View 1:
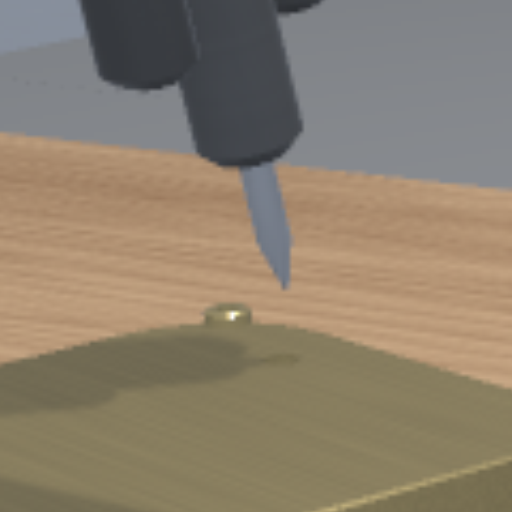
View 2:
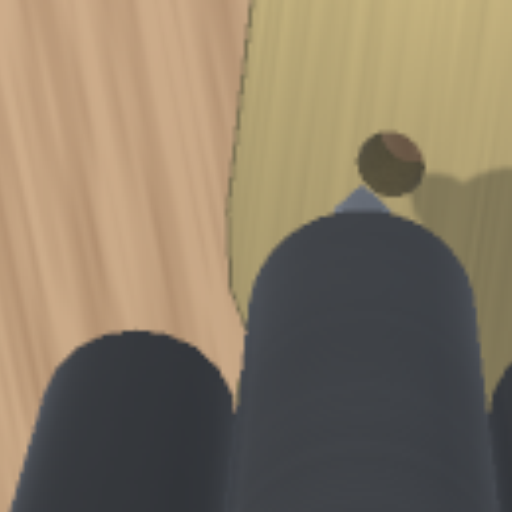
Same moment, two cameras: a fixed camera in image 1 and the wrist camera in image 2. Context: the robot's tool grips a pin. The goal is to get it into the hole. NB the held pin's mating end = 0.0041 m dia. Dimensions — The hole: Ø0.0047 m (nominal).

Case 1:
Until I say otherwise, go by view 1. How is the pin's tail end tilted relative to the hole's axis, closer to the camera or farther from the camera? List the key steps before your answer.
If it were straight, the pin would be seen about 75° from end-on
It's seen about 68° from end-on
Its tail end leans 75 - 68 = 7° closer to the camera, so its leading end points farther from the camera
Answer: Closer
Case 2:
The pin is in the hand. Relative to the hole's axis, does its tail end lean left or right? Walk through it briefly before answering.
Leading end at (286, 288)
30 mm back along its center line: (228, 52)
If it were straight, that would be at (274, 37)
The difference has a component of 46.6 px left
At about 8.74 px/mm, that's 46.6 / 8.74 = 5.3 mm
Its tail end leans asin(5.3 / 30) = 10° that way, so its leading end points right
Answer: Left
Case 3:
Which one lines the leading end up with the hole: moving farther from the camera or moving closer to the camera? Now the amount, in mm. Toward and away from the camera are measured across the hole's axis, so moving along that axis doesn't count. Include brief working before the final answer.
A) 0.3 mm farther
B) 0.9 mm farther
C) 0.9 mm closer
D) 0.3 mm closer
View 1: leading end at (286, 288), hole at (282, 359)
View 2: leading end at (362, 190), hole at (390, 164)
Let g be the gap along the axis, d the offset away from view 1's camera, and s the offset to the right in view 1
s ≈ 0.9 mm
In view 1 it looks 8.3 mm out along the axis: 0.96 g + 0.28 d = 8.3
In view 2 it looks 2.4 mm out along the axis: 0.38 g + 0.9 d - 0.21 s = 2.4
Solving: g = 8.9 mm, d = -0.9 mm
Answer: B
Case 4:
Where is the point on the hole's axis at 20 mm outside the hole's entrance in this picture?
(274, 195)
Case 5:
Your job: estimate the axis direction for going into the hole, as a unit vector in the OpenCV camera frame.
[0.06, 0.96, 0.27]
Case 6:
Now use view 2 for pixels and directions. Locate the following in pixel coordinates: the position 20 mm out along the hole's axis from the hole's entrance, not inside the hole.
(320, 272)
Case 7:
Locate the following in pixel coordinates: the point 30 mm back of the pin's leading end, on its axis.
(362, 403)
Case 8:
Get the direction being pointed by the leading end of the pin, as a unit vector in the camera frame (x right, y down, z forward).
[0.00, -0.24, 0.97]
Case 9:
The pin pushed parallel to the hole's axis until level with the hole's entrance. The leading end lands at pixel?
(391, 146)
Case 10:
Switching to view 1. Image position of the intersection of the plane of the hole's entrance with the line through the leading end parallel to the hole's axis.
(289, 361)
